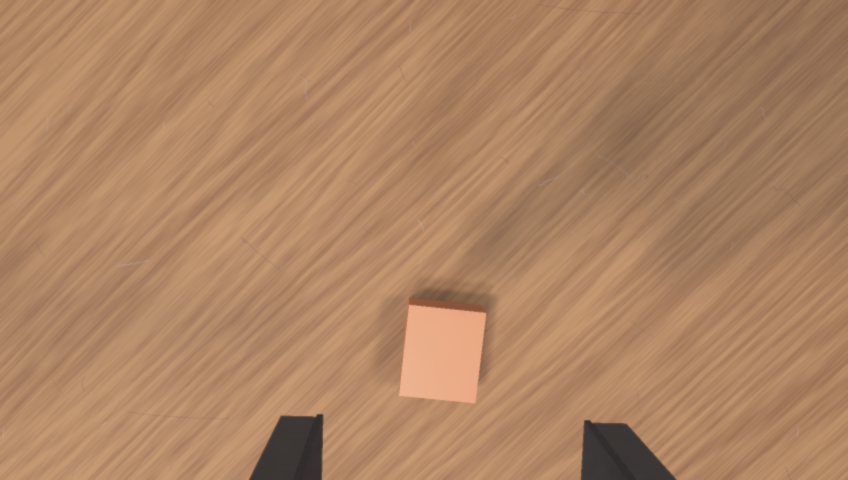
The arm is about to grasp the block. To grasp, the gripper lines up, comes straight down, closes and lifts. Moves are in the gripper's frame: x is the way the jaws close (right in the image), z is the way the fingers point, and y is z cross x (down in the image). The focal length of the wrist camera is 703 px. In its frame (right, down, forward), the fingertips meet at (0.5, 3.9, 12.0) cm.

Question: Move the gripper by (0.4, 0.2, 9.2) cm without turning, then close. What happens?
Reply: It's held firmly, and lifts cleanly.

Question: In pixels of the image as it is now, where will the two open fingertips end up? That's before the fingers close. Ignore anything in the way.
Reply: (371, 348) and (517, 352)

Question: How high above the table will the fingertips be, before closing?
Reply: 0.9 cm
